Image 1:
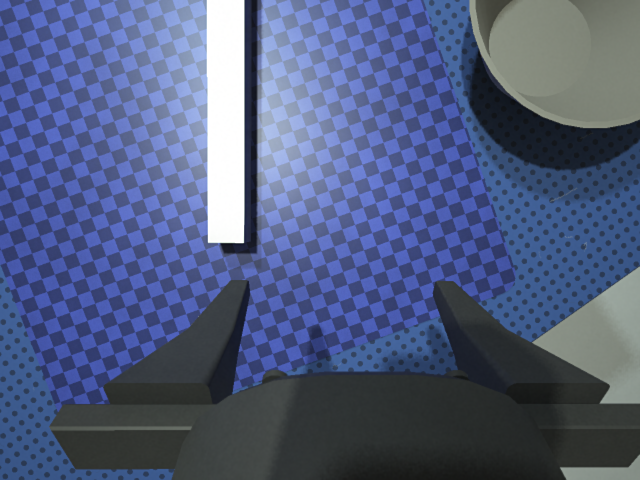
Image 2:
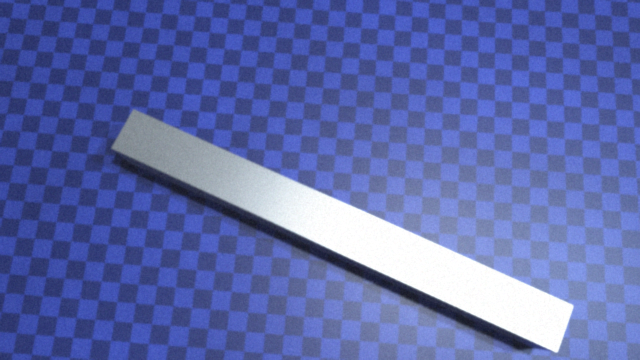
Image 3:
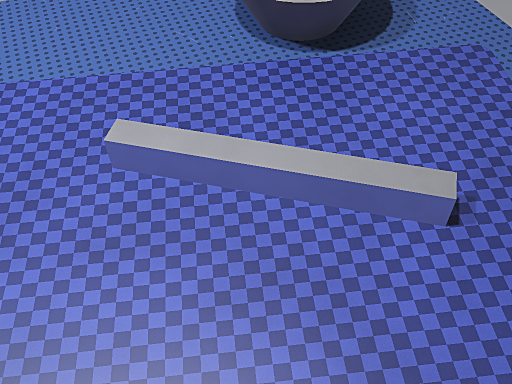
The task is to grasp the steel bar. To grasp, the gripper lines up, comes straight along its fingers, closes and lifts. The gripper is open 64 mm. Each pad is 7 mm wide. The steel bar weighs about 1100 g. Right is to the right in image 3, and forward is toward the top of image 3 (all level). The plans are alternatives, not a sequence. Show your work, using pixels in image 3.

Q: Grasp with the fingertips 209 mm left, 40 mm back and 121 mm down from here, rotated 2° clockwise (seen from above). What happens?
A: Open fingertips: (148, 215) and (185, 146)
Their height above the table: 14 mm
Way in: a finger hits the steel bar at (199, 131).
Answer: A finger hits the steel bar on the way in.

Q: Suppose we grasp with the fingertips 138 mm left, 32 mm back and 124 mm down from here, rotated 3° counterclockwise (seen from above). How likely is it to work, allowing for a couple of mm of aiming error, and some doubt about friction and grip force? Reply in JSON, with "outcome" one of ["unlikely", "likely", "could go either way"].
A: Open fingertips: (266, 207) and (282, 139)
Their height above the table: 11 mm
Way in: clear.
The fingers overlap it by 21 mm from their tips.
Width at the pads: 22 mm
Once gripped, the pads press on it head-on.
Weight: about 1100 g
Center of mass: (273, 170)
The pads can hold that.
Answer: {"outcome": "likely"}

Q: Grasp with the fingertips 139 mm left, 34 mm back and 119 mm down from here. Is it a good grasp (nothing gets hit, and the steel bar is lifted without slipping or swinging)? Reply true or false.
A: Open fingertips: (262, 205) and (282, 137)
Their height above the table: 16 mm
Way in: clear.
The fingers overlap it by 15 mm from their tips.
Width at the pads: 22 mm
Once gripped, the pads press on it head-on.
Weight: about 1100 g
Center of mass: (273, 170)
The pads can hold that.
Answer: true

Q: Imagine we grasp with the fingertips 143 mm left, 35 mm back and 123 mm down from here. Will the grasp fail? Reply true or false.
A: Open fingertips: (256, 209) and (277, 141)
Their height above the table: 12 mm
Way in: clear.
The fingers overlap it by 19 mm from their tips.
Width at the pads: 22 mm
Once gripped, the pads press on it head-on.
Weight: about 1100 g
Center of mass: (273, 170)
The pads can hold that.
Answer: false
